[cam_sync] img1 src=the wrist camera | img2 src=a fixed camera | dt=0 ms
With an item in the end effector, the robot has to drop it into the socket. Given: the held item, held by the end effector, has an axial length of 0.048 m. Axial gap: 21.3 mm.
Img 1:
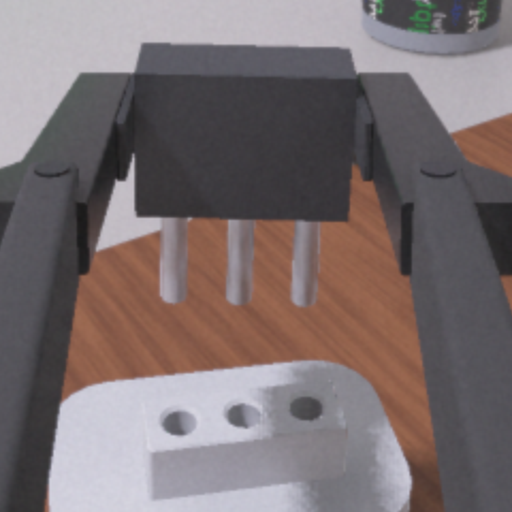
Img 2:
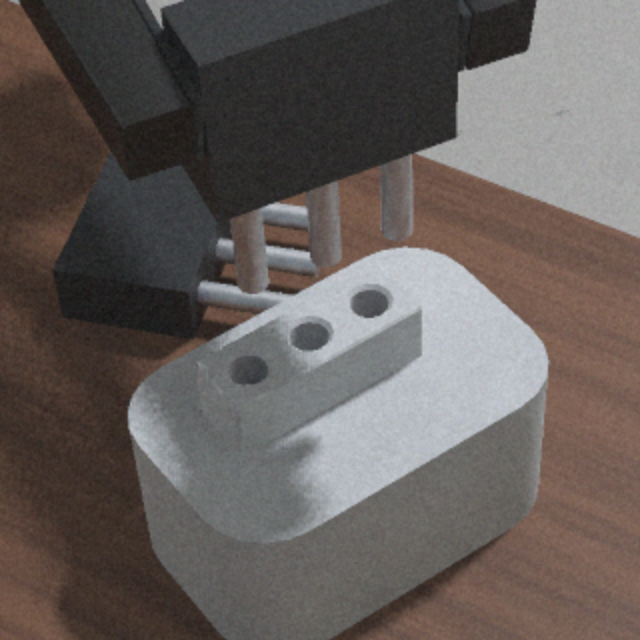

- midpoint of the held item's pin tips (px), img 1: [239, 297]
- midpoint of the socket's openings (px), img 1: [243, 412]
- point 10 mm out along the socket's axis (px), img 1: [245, 368]
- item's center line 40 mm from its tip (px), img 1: [244, 100]
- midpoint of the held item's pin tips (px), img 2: [325, 256]
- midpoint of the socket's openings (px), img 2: [309, 333]
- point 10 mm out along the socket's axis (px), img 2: [306, 289]
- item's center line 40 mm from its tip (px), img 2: [312, 40]
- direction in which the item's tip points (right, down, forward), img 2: [0.06, 0.57, 0.82]
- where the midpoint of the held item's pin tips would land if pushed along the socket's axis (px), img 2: [331, 353]
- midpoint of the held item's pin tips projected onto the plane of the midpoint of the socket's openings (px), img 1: [237, 391]

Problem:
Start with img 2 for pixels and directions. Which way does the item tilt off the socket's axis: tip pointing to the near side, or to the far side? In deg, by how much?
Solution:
far side, 1°

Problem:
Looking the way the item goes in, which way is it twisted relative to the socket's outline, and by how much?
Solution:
Clockwise, 11°

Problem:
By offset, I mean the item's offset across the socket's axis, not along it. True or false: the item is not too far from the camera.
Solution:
True

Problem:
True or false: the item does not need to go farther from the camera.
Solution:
False
